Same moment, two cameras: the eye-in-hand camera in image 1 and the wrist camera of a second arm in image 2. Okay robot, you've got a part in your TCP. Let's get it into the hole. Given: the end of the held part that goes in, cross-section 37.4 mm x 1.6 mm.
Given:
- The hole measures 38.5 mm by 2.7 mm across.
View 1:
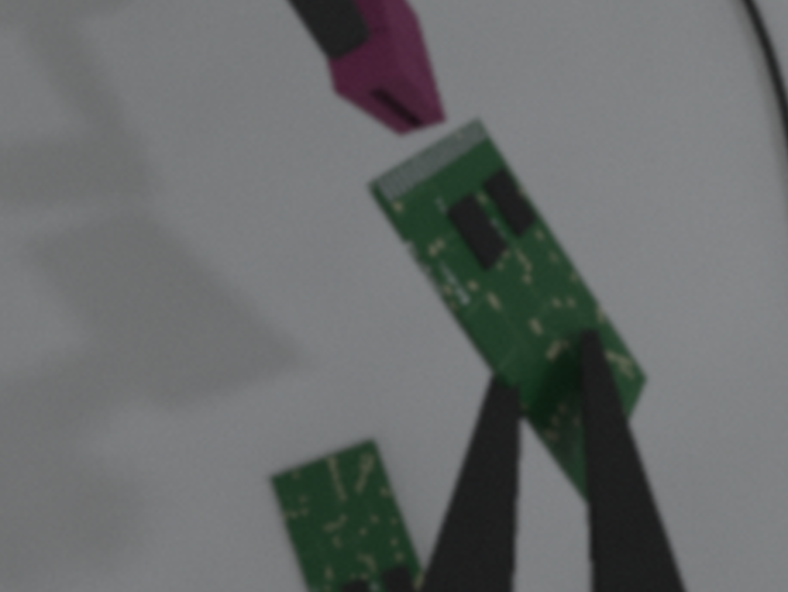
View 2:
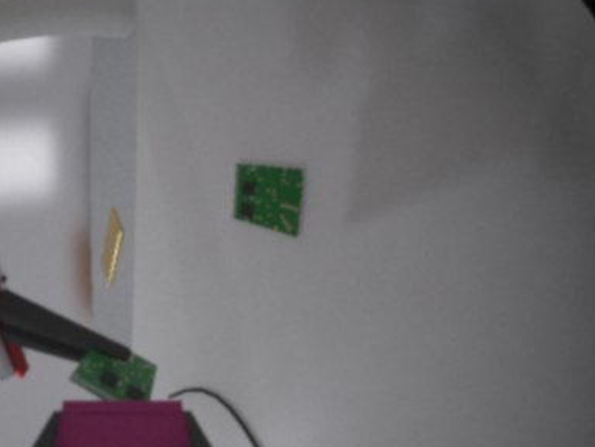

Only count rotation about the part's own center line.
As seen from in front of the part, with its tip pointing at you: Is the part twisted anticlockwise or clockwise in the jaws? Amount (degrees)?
Clockwise, 23 deg
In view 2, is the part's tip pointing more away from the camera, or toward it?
Toward
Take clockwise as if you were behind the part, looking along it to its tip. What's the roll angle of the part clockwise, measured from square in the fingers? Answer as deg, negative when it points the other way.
-23
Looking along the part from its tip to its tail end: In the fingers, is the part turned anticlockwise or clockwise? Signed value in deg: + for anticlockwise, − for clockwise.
-23
